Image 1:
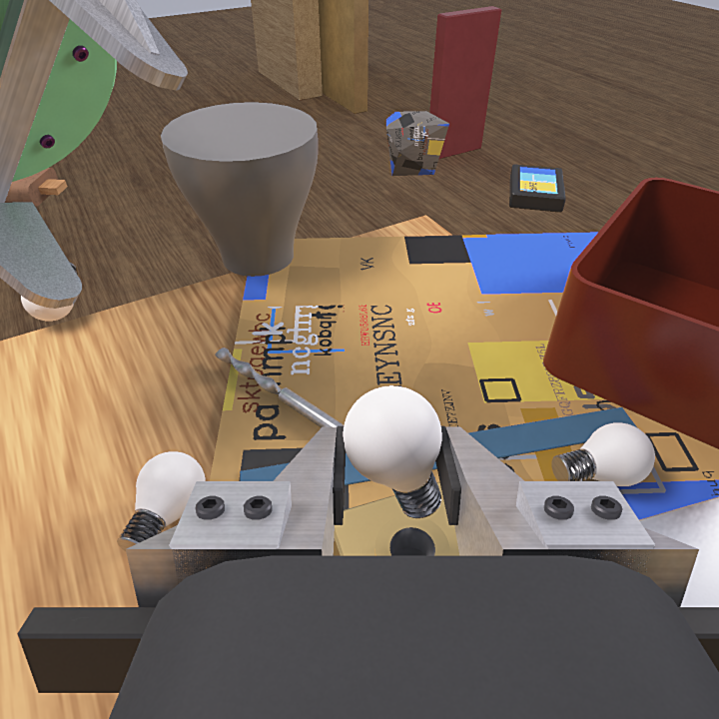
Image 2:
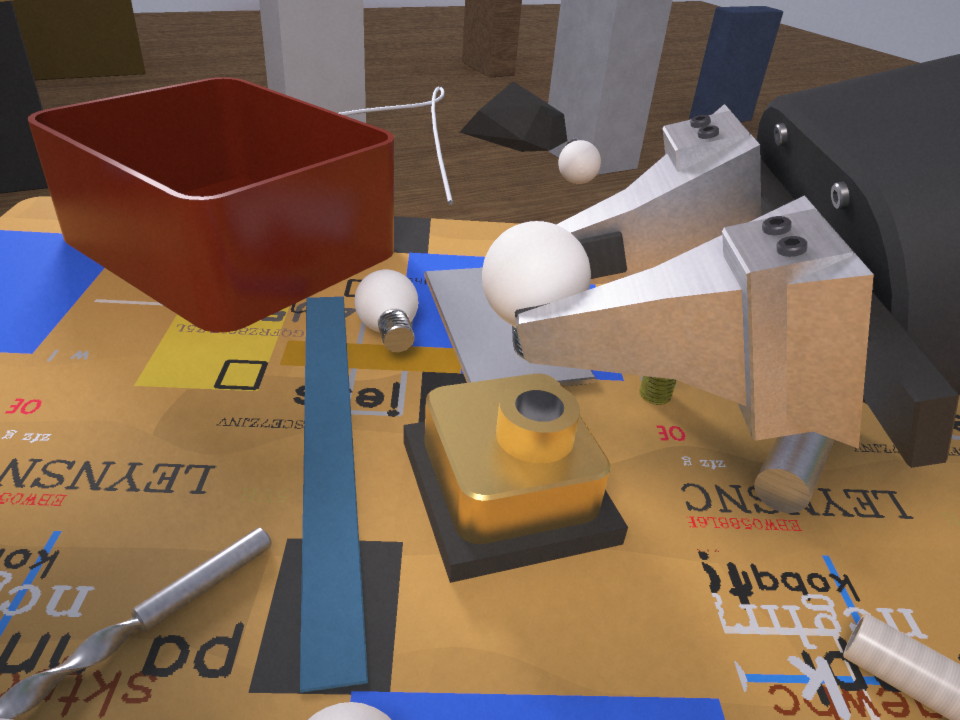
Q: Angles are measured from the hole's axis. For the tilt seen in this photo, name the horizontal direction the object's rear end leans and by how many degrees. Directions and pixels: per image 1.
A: Left, 20.8°

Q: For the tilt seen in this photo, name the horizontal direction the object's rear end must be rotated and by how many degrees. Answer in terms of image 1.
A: Right, 20.8°

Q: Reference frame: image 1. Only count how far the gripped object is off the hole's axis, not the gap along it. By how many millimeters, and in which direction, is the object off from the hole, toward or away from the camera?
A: 3.6 mm away from the camera

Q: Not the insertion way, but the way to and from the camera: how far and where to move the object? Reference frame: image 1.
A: 3.6 mm closer to the camera

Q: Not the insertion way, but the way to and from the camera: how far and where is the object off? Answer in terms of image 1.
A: 3.6 mm too far from the camera

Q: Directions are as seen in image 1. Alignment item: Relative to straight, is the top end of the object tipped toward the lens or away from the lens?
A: The top end is tipped 3.2° away from the lens.

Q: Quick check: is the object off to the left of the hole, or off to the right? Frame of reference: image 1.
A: It's off to the right.

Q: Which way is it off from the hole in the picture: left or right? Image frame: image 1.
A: Right
